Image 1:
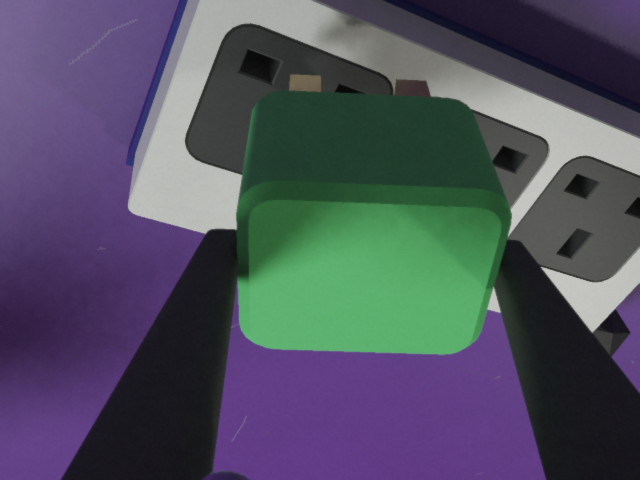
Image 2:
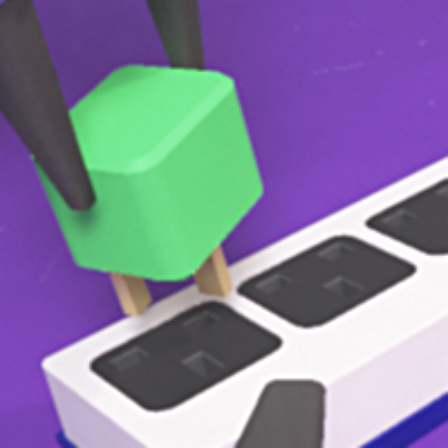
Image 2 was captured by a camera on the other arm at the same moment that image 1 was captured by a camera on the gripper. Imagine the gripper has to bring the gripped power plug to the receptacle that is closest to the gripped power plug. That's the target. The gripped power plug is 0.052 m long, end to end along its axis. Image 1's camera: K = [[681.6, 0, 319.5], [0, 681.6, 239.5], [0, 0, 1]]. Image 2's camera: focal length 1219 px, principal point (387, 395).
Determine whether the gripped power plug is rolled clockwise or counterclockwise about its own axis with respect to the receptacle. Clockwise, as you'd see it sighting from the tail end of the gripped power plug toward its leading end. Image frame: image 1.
Counterclockwise
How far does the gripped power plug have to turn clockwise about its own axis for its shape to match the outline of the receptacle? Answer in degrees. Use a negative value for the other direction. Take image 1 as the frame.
22
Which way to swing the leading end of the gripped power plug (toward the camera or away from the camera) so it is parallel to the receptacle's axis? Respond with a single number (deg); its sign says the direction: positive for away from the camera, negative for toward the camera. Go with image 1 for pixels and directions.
-2
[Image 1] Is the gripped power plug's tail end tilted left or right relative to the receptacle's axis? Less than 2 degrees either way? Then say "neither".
Left
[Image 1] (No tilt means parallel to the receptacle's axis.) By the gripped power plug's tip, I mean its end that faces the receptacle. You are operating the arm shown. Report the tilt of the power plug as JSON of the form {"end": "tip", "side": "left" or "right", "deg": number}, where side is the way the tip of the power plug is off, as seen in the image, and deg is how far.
{"end": "tip", "side": "right", "deg": 7}
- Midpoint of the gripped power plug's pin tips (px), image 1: (353, 125)
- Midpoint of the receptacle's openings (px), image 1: (289, 119)
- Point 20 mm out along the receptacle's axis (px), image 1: (298, 165)
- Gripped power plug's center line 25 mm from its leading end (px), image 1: (359, 189)
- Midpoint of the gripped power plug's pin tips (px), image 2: (192, 288)
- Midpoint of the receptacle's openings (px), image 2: (186, 353)
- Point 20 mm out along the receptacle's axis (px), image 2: (169, 285)
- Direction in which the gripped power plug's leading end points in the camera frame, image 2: [0.17, 0.73, 0.67]
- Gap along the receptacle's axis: 11 mm
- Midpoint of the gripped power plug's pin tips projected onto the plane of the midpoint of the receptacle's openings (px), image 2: (200, 323)
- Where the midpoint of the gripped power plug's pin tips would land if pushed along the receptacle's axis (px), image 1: (345, 102)
